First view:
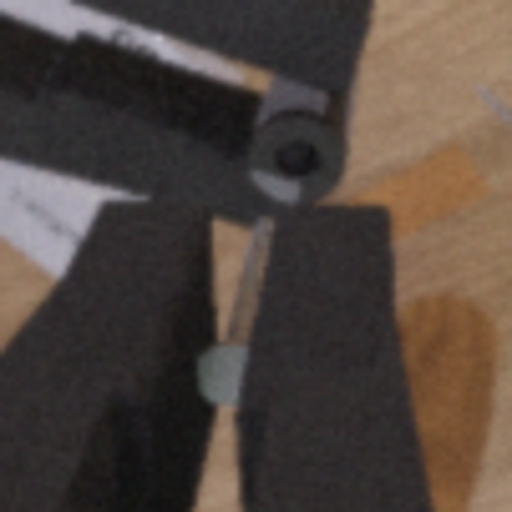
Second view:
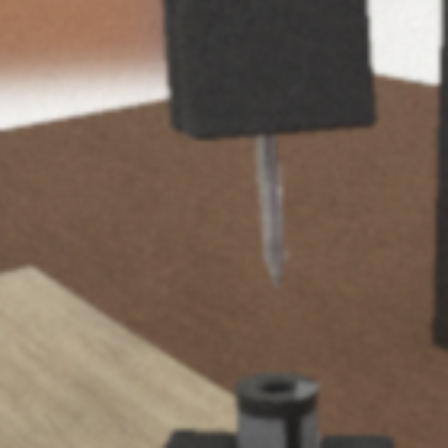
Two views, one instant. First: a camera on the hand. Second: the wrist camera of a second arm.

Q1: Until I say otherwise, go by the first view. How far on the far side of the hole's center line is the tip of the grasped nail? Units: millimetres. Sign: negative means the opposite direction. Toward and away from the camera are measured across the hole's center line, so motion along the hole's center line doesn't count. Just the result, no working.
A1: 0.4
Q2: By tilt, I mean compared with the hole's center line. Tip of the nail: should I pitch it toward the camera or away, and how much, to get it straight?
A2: Toward, 4°
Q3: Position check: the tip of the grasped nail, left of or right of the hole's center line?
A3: Left
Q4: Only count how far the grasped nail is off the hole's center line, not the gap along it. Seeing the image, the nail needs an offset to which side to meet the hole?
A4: The right
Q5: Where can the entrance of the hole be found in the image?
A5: (297, 161)
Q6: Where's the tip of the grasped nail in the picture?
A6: (268, 217)
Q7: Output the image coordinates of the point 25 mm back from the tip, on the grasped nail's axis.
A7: (238, 353)
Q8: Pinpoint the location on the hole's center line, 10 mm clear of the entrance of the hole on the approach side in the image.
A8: (287, 207)
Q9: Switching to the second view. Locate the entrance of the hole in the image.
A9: (276, 386)
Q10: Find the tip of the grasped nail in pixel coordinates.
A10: (277, 288)
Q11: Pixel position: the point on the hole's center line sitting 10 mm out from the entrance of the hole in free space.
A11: (274, 301)
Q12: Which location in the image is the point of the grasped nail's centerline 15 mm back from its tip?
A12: (267, 151)
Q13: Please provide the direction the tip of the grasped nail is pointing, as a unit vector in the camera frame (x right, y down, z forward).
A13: [0.06, 1.00, 0.00]
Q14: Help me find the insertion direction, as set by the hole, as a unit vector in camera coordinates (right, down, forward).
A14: [0.00, 1.00, 0.00]
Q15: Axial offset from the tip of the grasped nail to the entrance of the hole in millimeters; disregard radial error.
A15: 11.8 mm
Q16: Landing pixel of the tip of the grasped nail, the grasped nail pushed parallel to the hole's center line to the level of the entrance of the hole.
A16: (280, 390)
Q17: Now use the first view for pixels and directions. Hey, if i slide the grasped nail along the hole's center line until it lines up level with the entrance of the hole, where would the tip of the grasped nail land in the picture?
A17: (281, 161)
